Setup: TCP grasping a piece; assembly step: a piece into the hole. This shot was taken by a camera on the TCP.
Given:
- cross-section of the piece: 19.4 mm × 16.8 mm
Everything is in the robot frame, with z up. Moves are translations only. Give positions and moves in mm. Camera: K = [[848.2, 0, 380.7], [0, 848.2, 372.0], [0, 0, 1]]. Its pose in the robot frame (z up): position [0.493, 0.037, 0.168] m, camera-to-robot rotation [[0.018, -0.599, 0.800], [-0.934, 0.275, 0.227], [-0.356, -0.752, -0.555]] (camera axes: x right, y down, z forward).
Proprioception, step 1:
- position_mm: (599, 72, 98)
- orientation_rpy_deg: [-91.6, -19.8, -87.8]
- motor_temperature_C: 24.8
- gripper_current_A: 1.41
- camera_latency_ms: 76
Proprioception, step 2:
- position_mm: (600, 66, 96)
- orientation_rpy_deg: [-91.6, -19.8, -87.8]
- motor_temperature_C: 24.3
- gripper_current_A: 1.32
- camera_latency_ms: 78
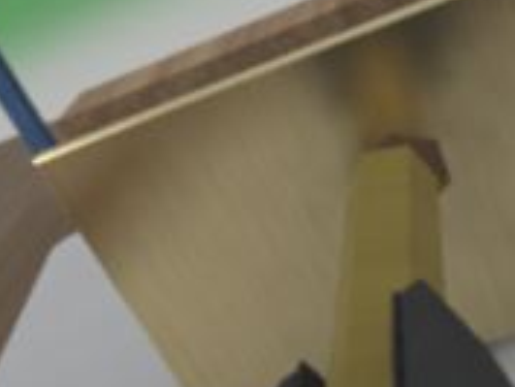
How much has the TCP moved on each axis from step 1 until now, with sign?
(1, -6, -2)

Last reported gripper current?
1.32 A

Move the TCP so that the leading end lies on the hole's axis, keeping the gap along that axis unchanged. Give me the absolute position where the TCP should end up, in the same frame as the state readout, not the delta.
(600, 63, 96)
